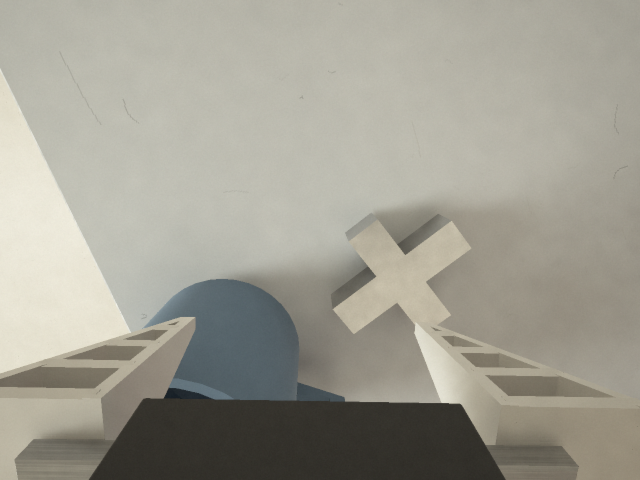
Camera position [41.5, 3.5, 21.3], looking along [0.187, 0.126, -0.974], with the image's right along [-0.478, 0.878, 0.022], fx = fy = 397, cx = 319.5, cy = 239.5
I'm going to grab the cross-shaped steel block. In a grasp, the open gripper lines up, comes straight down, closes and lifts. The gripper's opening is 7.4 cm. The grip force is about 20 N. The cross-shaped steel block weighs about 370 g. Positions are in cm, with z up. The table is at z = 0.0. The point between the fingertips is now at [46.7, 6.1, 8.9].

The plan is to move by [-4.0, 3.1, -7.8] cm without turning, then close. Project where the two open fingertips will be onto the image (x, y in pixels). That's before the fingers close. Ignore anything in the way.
[326, 220] and [468, 224]

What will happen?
It slips out as the fingers close.

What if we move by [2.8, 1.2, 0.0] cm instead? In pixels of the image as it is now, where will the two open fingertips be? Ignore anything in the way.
[194, 402] and [403, 406]

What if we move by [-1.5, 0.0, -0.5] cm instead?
[218, 279] and [434, 285]

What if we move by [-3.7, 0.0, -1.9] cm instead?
[253, 217] and [454, 223]

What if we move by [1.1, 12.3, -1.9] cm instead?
[463, 452] and [633, 454]
